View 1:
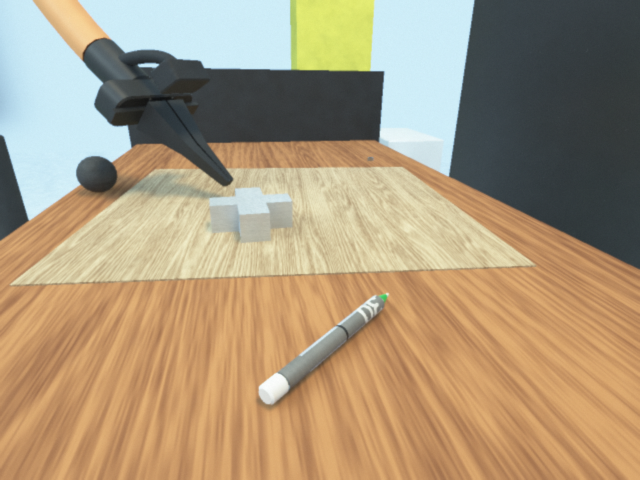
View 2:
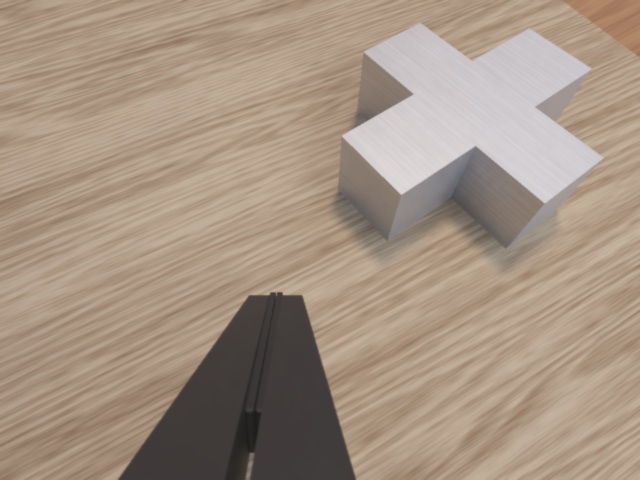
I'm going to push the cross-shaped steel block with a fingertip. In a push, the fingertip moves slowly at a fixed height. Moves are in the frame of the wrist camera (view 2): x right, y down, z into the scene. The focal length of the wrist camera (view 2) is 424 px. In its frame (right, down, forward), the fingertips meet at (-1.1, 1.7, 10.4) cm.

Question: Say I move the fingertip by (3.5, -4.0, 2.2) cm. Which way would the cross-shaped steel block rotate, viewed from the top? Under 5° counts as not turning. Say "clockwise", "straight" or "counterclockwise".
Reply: straight

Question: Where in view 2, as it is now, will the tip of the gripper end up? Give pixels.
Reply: (401, 163)
